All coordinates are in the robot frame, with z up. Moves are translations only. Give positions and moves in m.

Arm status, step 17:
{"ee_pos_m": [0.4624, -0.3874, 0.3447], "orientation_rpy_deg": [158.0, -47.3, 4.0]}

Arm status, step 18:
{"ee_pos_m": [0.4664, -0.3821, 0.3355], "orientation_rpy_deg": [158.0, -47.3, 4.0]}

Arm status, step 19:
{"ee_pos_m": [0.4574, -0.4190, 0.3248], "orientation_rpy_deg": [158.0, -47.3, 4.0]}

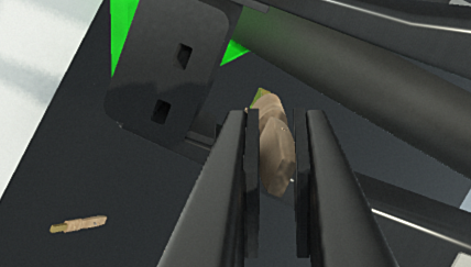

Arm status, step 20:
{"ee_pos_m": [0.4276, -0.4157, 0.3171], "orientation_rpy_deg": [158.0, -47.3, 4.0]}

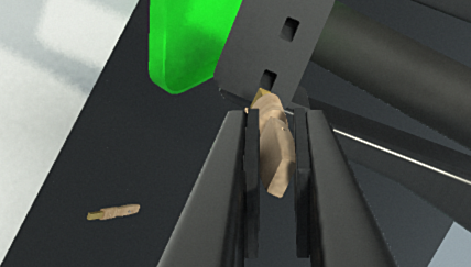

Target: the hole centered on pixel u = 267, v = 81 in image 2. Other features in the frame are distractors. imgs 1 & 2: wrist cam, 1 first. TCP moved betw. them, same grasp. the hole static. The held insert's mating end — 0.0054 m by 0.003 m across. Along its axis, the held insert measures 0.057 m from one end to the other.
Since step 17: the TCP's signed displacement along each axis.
[-0.0348, -0.0283, -0.0276]
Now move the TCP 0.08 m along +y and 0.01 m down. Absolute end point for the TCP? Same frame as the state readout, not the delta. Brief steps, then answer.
Now at [0.4276, -0.4157, 0.3171]
Move by [0.0000, 0.0800, -0.0100]
x: 0.4276 + 0.0000 = 0.4276
y: -0.4157 + 0.0800 = -0.3357
z: 0.3171 - 0.0100 = 0.3071
Answer: [0.4276, -0.3357, 0.3071]
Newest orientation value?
[158.0, -47.3, 4.0]
